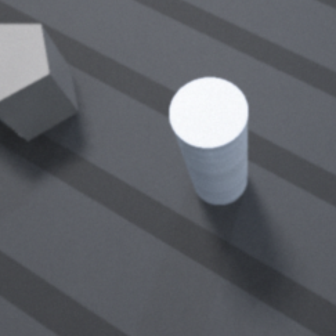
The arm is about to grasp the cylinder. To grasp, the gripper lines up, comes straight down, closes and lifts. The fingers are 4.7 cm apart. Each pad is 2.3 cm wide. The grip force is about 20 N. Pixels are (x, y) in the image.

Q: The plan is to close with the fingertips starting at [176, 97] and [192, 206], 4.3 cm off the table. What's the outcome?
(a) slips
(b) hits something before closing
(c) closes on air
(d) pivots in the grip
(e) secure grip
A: e
